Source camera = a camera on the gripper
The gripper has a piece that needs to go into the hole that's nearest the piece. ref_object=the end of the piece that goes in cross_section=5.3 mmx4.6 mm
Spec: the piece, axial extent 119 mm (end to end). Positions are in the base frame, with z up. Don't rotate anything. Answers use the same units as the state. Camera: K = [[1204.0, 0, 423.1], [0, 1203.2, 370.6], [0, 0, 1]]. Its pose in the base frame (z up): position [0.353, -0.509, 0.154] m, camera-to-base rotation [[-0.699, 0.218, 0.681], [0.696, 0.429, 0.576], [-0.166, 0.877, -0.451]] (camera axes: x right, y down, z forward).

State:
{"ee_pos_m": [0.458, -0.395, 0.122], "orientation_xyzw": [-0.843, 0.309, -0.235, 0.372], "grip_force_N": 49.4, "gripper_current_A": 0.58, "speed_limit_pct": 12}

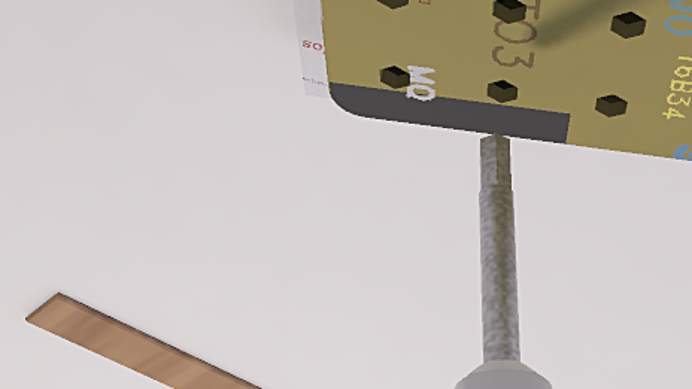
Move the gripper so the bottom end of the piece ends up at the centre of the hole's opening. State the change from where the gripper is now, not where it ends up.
[0.005, 0.004, -0.016]
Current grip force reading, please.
49.4 N
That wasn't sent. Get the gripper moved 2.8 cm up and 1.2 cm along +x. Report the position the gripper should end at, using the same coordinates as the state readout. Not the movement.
[0.470, -0.395, 0.150]
